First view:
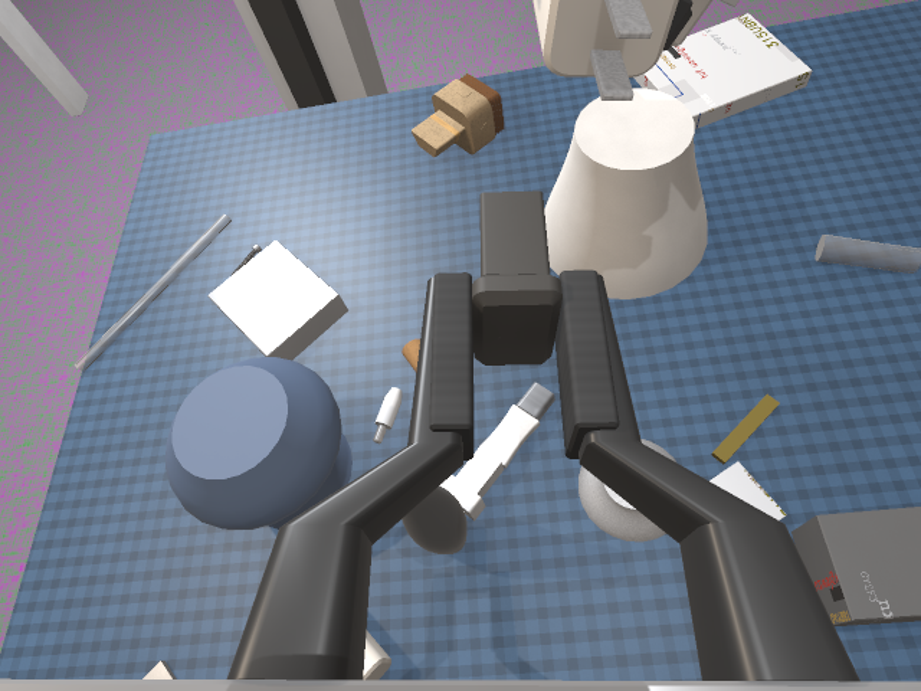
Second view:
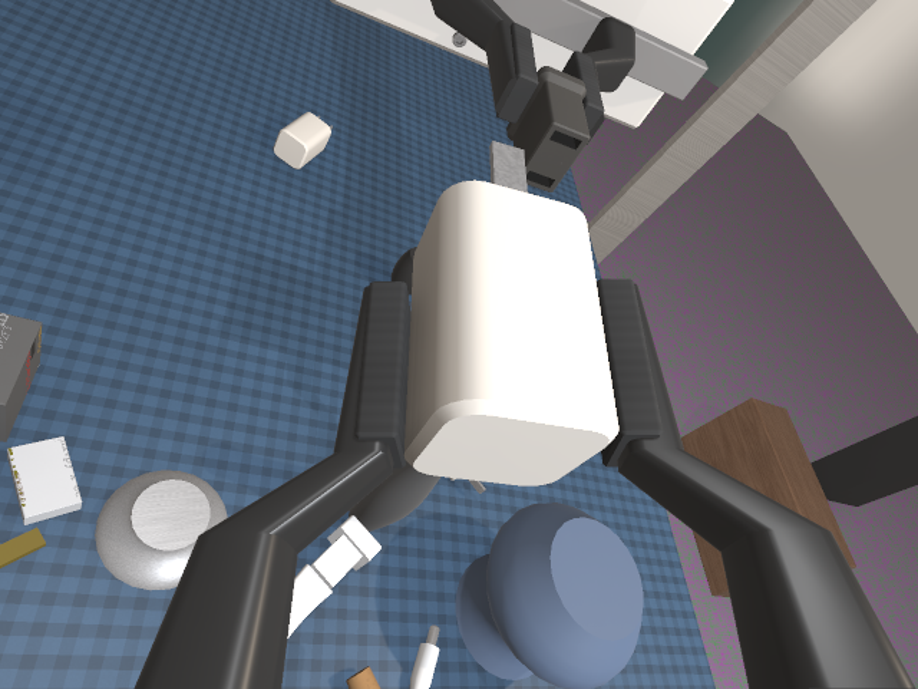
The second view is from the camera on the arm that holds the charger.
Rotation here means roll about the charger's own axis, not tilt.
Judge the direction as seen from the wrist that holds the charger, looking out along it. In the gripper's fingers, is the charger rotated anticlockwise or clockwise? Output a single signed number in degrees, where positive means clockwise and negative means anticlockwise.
20

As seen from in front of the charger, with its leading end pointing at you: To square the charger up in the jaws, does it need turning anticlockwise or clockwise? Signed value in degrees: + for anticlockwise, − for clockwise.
-20

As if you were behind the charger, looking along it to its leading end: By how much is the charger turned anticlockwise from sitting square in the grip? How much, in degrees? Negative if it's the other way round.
-20

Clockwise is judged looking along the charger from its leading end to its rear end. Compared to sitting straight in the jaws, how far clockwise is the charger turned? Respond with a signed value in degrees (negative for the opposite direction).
-20
